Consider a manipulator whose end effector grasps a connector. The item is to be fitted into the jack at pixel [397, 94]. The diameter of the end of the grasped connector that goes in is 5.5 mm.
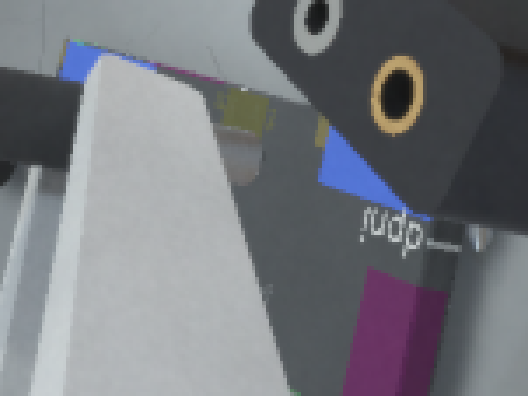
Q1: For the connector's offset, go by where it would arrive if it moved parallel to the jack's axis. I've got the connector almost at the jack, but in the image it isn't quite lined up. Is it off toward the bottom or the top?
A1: bottom
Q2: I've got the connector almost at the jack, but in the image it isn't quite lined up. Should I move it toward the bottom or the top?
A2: top
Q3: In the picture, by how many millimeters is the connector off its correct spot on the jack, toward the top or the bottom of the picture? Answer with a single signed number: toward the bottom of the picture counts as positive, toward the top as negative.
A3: +9.9 mm
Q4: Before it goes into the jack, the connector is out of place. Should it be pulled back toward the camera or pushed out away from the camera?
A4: Pushed out
